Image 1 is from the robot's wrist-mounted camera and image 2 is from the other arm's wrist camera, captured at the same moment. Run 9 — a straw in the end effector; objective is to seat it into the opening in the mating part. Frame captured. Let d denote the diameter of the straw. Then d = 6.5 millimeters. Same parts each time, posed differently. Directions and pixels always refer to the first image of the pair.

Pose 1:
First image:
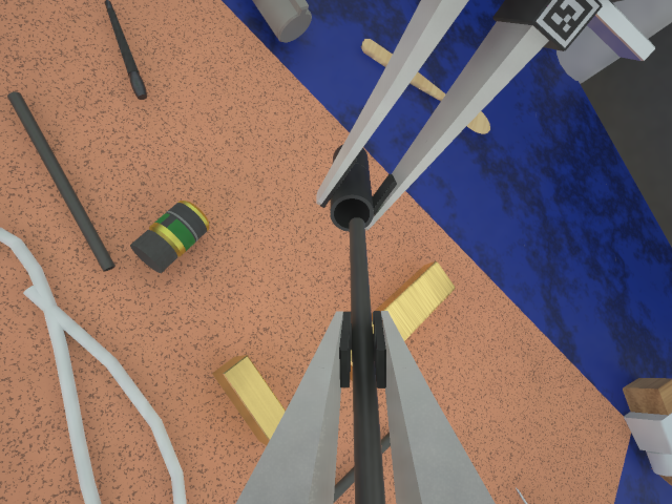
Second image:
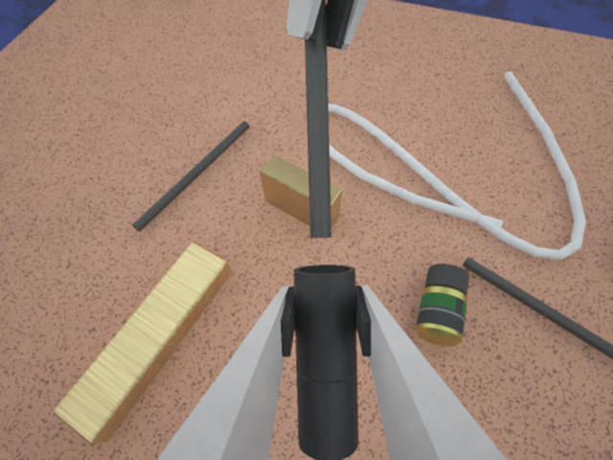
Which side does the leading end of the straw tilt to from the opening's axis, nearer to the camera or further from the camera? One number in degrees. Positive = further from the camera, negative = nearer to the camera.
0
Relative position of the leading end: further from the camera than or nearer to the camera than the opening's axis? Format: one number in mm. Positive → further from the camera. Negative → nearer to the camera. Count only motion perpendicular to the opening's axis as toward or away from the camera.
-1.4

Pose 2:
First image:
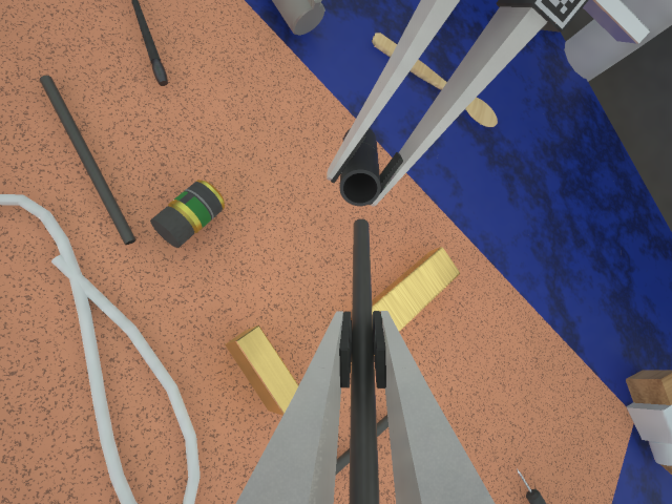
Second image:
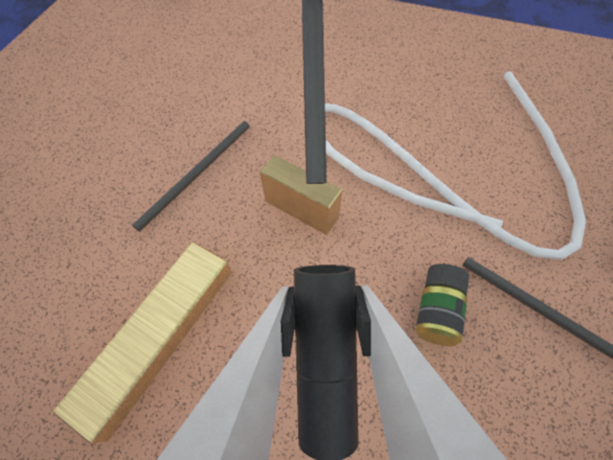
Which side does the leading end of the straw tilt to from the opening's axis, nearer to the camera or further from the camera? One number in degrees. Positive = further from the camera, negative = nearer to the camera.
0
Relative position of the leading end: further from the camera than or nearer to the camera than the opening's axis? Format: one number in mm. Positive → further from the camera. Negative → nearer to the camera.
2.8

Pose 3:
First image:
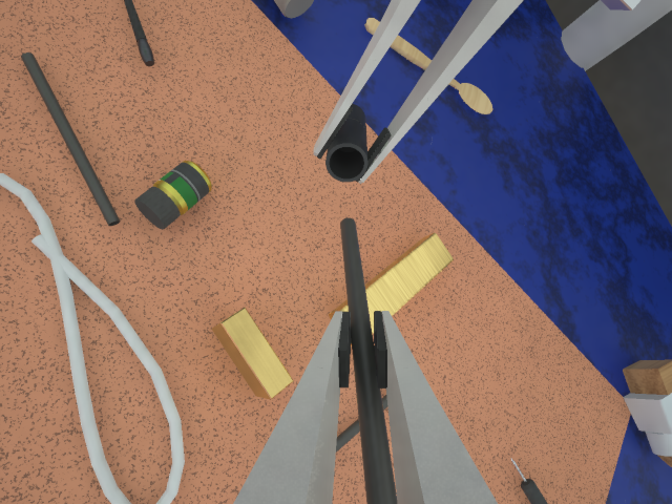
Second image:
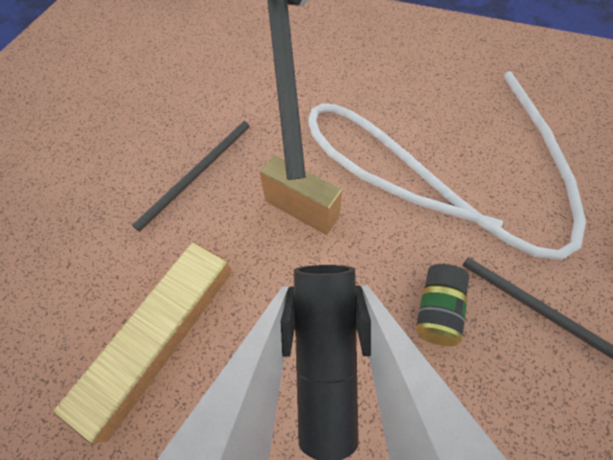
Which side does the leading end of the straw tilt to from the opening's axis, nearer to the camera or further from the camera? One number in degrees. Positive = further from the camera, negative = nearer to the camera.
0
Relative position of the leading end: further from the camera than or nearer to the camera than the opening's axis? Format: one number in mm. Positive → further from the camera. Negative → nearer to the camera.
13.8

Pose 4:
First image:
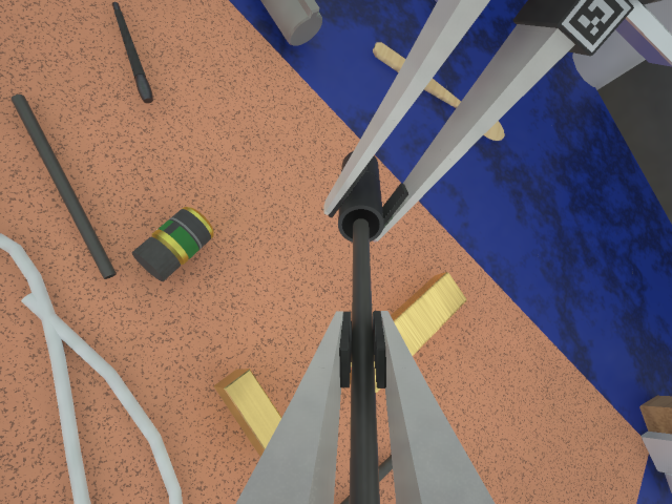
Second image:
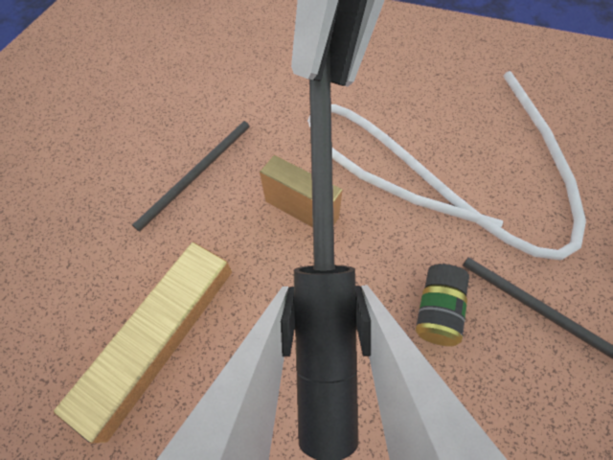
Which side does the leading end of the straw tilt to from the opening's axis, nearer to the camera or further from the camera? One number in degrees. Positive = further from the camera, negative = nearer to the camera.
0
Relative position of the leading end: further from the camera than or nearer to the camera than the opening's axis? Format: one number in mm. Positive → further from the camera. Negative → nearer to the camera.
0.0
